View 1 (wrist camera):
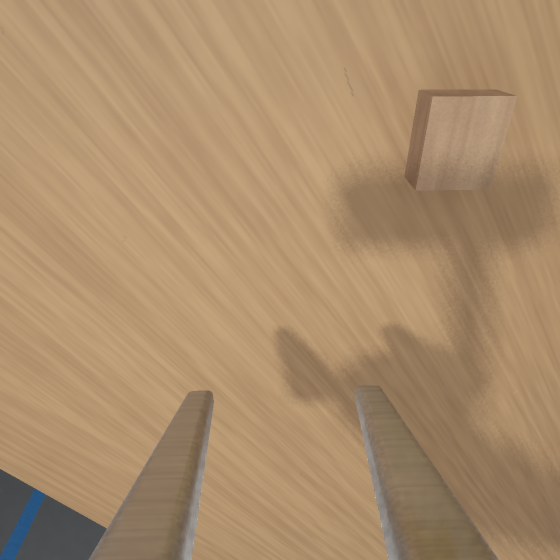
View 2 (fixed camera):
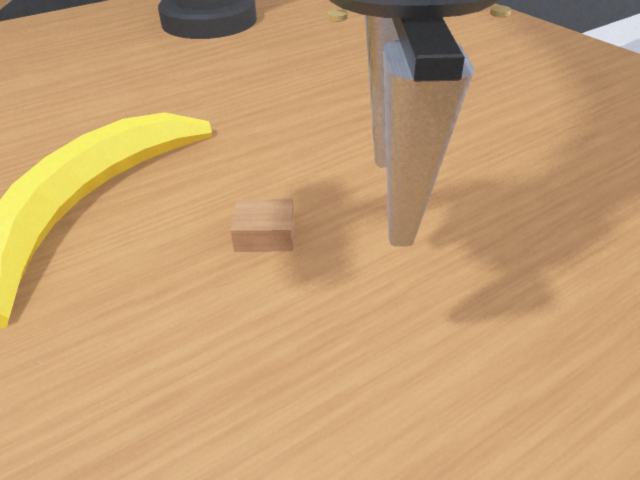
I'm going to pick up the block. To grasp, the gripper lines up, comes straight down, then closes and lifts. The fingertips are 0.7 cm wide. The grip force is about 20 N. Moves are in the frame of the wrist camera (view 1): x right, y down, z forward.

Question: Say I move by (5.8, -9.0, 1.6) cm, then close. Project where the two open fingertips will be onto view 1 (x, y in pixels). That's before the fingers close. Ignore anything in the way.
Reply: (401, 101) and (526, 97)

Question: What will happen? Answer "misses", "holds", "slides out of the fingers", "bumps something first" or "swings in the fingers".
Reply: holds

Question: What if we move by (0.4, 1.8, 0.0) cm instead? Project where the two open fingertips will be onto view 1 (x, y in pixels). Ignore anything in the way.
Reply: (228, 461) and (370, 457)

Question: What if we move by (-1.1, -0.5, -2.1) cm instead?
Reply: (148, 403) and (322, 398)

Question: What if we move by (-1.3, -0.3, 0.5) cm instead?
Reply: (171, 381) and (306, 377)

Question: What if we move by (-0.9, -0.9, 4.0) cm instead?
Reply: (205, 343) and (311, 340)

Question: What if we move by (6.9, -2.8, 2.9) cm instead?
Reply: (421, 293) and (535, 290)

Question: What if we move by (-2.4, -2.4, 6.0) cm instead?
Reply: (179, 300) and (272, 297)

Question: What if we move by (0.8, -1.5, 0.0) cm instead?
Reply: (240, 342) and (382, 338)

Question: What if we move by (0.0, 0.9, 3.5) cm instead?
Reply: (229, 394) and (337, 391)
